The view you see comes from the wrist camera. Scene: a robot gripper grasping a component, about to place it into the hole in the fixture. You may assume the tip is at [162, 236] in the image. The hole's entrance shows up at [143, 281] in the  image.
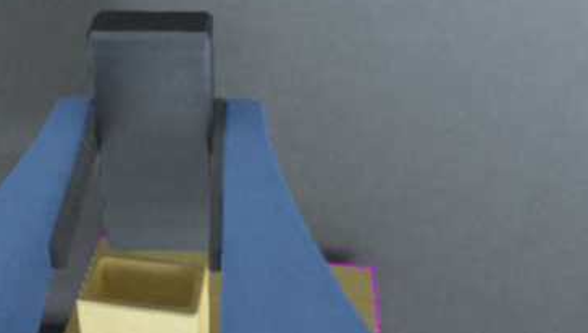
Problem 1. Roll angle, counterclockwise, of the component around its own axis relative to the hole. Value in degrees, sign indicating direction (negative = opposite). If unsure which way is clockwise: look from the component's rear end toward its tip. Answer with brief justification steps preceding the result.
Across its tip, its midline runs from [115, 235] to [209, 236]
Matched to the hole, that would run from [116, 231] to [208, 241]
So it's rolled about 7° counterclockwise
Final answer: +7
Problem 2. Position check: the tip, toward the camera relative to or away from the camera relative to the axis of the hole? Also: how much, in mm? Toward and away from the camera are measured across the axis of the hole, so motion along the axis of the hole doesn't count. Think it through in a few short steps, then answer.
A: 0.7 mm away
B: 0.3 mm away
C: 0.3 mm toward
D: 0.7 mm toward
Tip at [162, 236], hole at [143, 281]
Gap along the axis ≈ 9.9 mm
Pushed straight in, it lands at [164, 276]
Its miss has a component of 3.2 px away from the camera
Scale that way ≈ 4.52 px/mm
Offset = 3.2 / 4.52 = 0.7 mm
Final answer: A
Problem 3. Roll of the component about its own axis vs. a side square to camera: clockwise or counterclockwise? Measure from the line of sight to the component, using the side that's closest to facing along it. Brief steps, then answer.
Across its tip, its midline runs from [115, 235] to [209, 236]
Square to the camera, that would run from [114, 240] to [209, 231]
So it's rolled about 8° clockwise
Final answer: Clockwise
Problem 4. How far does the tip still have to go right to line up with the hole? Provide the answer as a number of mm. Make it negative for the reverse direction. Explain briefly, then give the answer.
Tip at [162, 236], hole at [143, 281]
Gap along the axis ≈ 9.9 mm
Pushed straight in, it lands at [164, 276]
Its miss has a component of 20.8 px right
Scale that way ≈ 5.5 px/mm
Offset = 20.8 / 5.5 = 3.8 mm
Final answer: -3.8
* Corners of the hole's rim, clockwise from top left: [100, 256], [199, 267], [191, 308], [85, 295]
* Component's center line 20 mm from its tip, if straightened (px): [157, 146]
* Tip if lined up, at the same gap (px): [141, 241]
